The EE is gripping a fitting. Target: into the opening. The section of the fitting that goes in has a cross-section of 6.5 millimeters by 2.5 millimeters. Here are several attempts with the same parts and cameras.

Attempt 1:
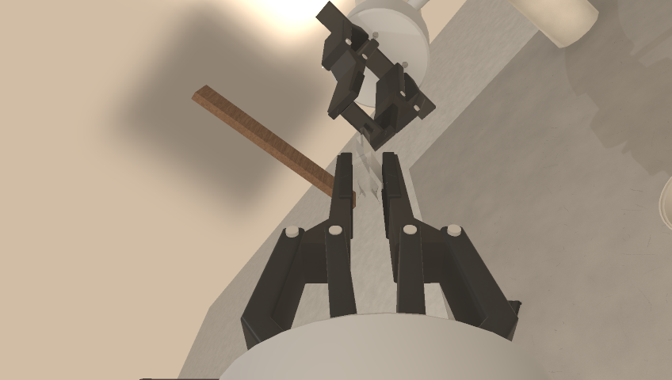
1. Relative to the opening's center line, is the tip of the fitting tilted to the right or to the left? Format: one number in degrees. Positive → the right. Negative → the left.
6.5
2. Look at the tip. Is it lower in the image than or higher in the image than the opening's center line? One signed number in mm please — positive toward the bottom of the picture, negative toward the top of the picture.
-1

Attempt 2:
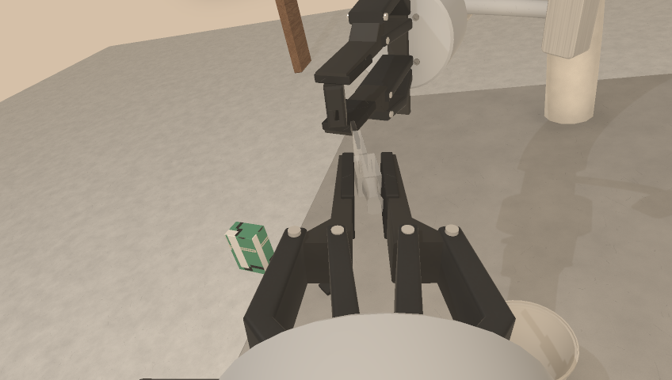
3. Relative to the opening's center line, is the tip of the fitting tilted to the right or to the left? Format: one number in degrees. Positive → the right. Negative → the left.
-8.6
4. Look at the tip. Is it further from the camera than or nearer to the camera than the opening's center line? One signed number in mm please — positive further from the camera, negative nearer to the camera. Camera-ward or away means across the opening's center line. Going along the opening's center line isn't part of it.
-4

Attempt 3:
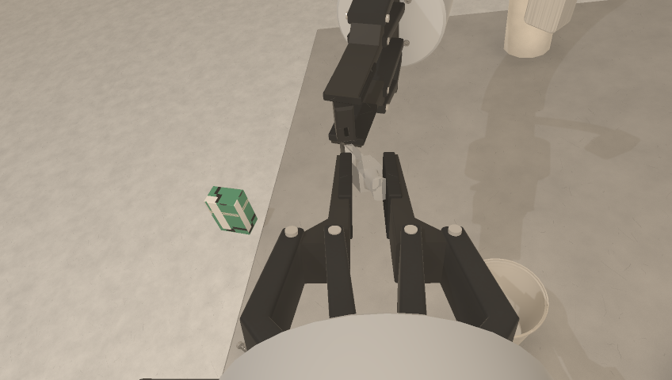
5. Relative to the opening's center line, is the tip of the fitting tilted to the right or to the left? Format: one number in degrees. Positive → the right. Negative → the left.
-11.6
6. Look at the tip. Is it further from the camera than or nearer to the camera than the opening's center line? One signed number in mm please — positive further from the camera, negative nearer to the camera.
-4

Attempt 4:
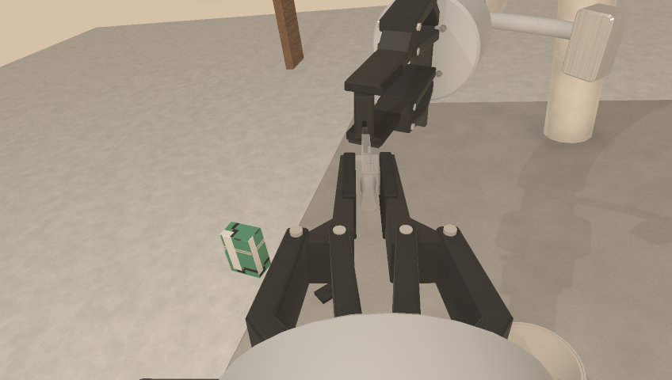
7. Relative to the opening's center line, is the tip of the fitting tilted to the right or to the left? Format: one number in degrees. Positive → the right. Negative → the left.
0.0
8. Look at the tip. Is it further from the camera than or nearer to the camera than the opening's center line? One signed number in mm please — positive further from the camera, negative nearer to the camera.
0
